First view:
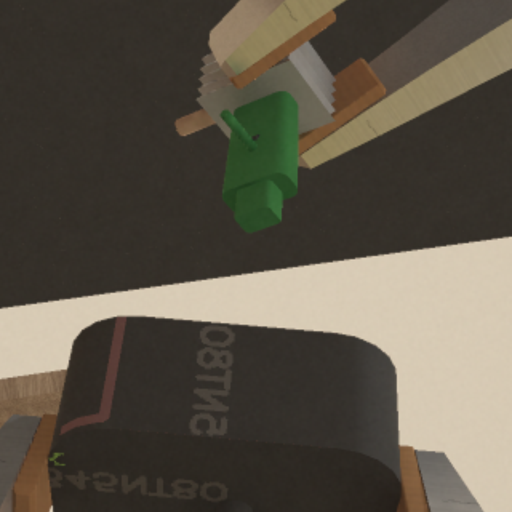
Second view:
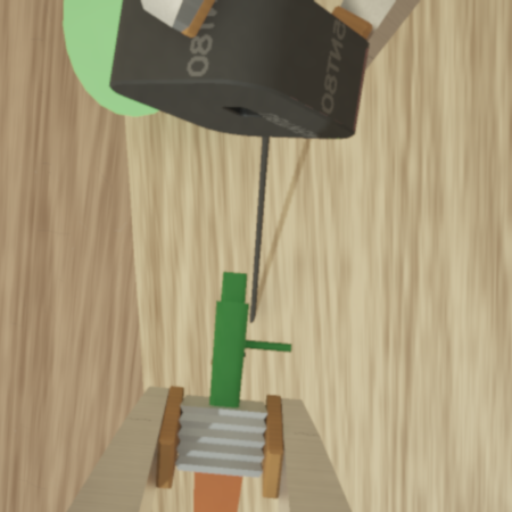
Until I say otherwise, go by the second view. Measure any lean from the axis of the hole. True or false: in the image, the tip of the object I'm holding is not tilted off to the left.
False

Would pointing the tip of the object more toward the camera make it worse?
No

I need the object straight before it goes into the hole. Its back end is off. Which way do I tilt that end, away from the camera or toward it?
Away from the camera.

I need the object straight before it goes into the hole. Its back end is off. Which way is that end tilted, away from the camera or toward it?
Toward the camera.

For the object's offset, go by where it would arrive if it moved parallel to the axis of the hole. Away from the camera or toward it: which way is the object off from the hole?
toward

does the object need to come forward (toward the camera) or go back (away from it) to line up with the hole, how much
back, 2.4 mm

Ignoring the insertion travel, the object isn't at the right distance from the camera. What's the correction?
Move it farther from the camera.

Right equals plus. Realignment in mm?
-3.0 mm

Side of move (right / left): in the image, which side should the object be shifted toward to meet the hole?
Left
